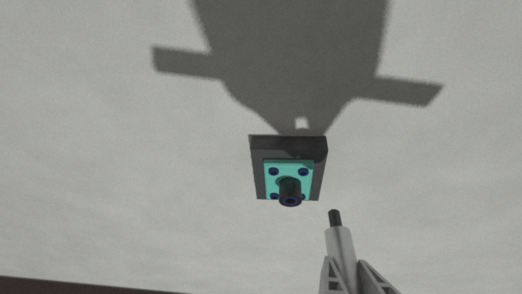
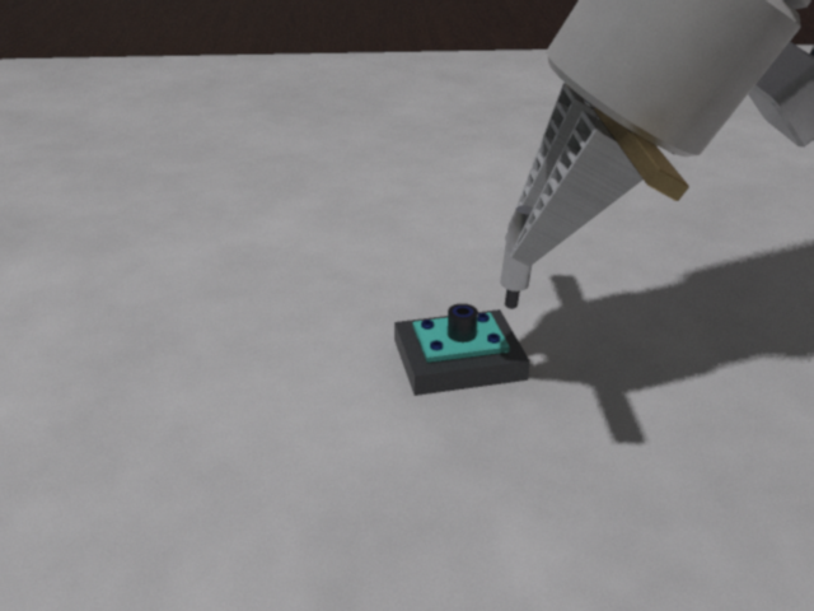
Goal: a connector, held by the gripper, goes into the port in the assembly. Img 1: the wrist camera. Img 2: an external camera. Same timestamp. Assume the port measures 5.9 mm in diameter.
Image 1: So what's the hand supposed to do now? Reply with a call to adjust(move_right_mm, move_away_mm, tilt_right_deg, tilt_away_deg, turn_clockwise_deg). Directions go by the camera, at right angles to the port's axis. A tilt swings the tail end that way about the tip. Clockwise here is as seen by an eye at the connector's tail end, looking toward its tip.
adjust(-21.7, 11.5, -1, 3, 0)
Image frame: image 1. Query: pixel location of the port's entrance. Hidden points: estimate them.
[290, 201]
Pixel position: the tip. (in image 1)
[333, 211]
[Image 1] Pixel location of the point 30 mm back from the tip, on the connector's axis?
[345, 276]
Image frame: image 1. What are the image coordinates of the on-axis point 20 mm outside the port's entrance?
[290, 235]
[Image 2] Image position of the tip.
[510, 306]
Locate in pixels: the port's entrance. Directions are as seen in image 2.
[463, 311]
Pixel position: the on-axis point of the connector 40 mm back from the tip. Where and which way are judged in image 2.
[524, 218]
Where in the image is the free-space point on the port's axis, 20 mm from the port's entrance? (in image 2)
[464, 271]
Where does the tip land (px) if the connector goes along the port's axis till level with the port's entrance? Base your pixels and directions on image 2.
[508, 333]
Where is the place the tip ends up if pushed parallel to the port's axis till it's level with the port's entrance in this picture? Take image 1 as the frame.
[330, 188]
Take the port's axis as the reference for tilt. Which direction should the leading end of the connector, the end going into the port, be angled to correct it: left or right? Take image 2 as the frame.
right
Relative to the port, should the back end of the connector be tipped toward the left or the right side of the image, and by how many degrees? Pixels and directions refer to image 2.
Toward the left side, 3 degrees
